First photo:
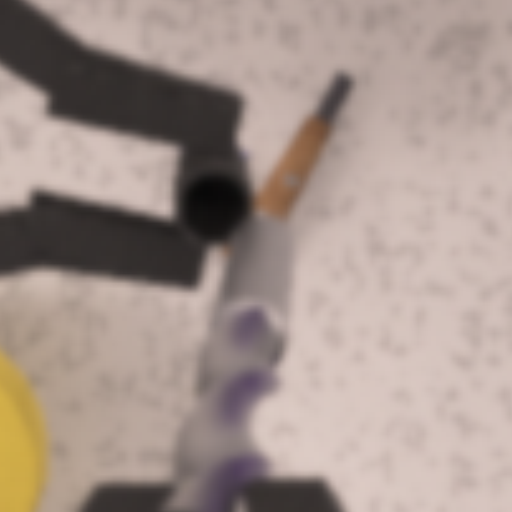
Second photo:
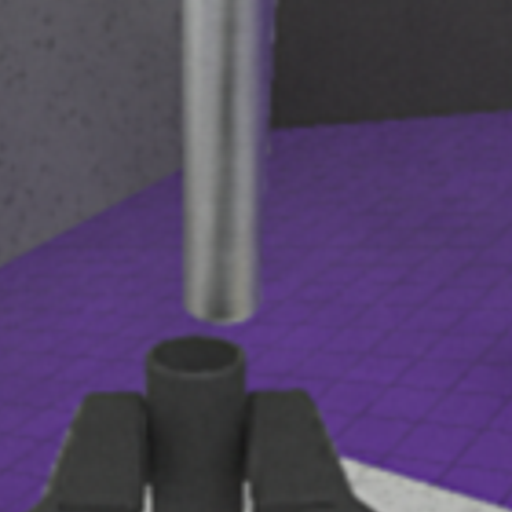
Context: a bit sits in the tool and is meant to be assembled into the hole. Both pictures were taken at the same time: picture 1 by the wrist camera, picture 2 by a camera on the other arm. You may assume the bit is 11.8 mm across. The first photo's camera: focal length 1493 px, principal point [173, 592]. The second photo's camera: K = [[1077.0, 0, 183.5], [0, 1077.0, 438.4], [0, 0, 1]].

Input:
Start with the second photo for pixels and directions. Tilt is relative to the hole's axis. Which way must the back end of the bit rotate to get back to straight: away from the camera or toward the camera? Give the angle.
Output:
Away from the camera, 4.9°

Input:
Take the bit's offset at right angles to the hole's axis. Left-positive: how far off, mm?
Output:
-3.8 mm

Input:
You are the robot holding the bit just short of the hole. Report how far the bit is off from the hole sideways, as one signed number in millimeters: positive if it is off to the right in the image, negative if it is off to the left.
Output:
+3.8 mm

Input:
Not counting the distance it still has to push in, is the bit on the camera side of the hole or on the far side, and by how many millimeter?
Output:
On the far side, 10.1 mm.
